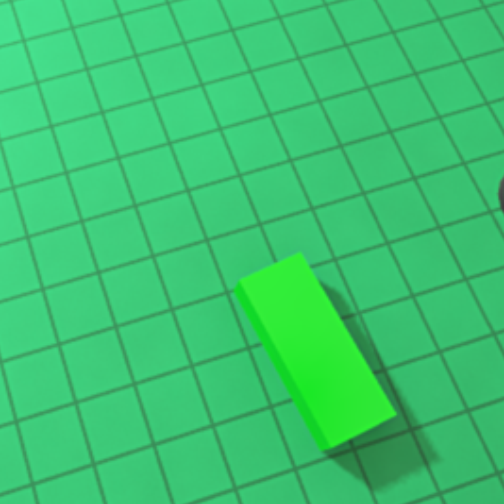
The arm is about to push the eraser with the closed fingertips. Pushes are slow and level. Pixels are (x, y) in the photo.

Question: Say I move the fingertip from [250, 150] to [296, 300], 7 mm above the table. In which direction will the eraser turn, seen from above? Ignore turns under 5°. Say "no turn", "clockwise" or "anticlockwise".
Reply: no turn
